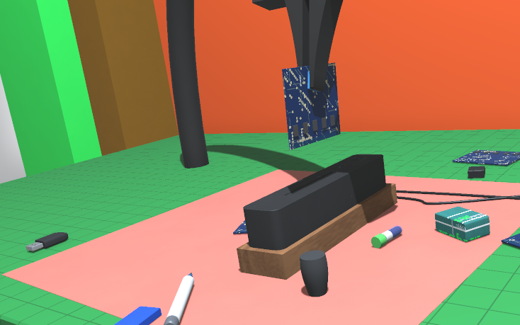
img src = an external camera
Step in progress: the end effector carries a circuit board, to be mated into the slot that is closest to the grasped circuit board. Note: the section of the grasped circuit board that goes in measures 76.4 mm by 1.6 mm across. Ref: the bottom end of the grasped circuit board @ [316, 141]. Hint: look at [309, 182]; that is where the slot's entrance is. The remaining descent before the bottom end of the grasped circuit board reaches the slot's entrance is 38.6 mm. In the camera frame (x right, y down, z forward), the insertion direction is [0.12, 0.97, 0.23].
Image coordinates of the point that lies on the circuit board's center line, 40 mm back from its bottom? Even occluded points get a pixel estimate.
[312, 94]
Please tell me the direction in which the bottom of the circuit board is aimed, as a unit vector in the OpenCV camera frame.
[0.08, 0.97, 0.22]
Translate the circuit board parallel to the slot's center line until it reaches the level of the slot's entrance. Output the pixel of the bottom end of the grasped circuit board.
[322, 184]
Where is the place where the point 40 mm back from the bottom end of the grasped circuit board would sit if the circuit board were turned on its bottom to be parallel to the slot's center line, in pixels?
[310, 95]
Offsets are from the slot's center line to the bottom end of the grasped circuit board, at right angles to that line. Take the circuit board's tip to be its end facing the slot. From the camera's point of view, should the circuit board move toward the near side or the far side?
Toward the far side.
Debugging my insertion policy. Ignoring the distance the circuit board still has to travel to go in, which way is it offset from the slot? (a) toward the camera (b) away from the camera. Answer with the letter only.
a
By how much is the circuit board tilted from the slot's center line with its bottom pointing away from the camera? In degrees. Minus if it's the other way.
-1
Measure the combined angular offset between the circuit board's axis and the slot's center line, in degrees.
3°
